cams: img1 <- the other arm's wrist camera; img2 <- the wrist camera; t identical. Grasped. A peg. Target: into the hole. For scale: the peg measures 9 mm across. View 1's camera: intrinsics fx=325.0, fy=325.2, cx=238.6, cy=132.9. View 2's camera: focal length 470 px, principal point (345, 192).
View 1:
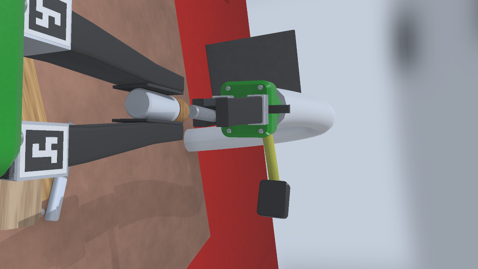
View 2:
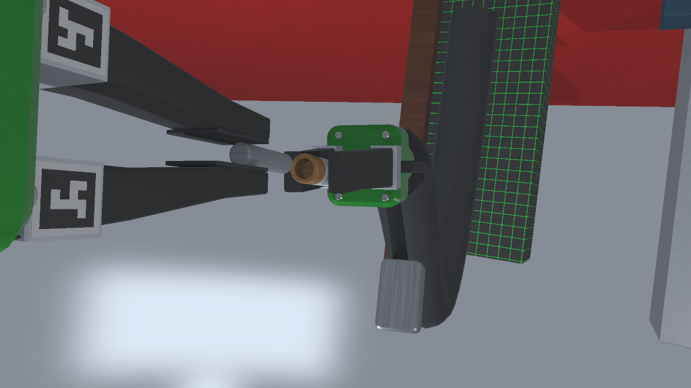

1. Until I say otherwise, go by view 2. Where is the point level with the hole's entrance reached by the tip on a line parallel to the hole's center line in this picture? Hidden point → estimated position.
(301, 167)
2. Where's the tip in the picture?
(283, 163)
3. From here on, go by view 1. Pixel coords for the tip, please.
(192, 111)
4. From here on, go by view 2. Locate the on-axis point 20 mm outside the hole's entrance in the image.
(287, 164)
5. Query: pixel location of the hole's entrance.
(303, 168)
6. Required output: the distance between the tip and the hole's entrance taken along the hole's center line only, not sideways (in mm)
20
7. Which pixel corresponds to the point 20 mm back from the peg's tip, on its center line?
(263, 159)
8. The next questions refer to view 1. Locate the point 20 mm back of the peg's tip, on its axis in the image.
(204, 114)
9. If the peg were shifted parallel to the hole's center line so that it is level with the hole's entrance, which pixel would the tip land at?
(177, 108)
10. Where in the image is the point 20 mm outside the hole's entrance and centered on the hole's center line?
(192, 113)
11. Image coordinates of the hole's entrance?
(178, 111)
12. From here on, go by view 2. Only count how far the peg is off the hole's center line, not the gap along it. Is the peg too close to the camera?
No.
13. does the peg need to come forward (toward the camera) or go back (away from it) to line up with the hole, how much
forward, 2 mm
